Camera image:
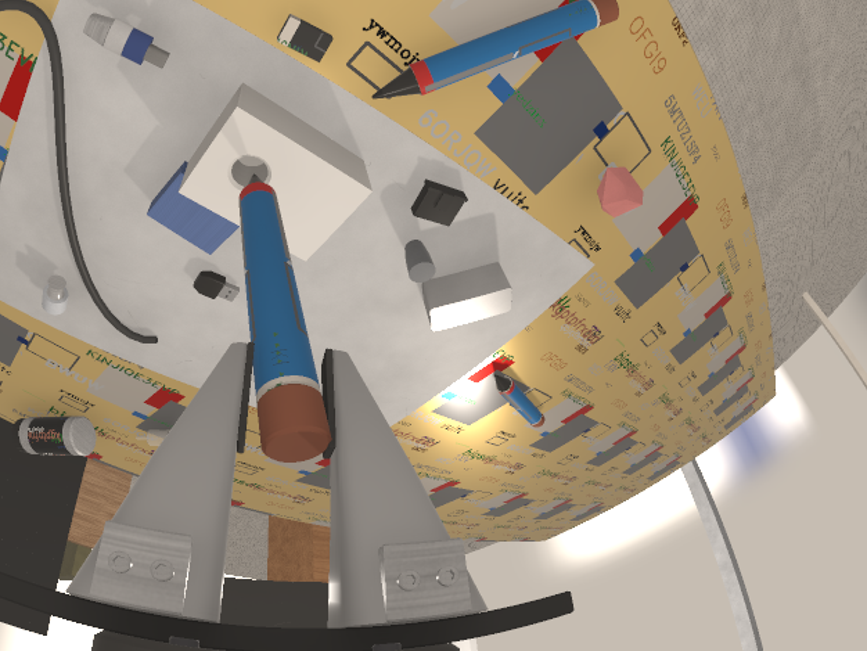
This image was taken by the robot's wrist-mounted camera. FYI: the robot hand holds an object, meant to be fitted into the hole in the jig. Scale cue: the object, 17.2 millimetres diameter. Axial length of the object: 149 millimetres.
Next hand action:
Tilt the object's tail end 6 degrees to the left and 6 degrees away from the viewer, pivoting on its leading end. Shift the object 2 mm to the left. Then slide it straight in.
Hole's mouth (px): [249, 174]
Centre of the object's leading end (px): [254, 175]
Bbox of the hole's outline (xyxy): [231, 157, 267, 189]
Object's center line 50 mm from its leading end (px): [262, 230]
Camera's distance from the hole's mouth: 23.5 cm
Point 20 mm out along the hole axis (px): [246, 196]
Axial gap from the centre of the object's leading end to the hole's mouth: 1 mm
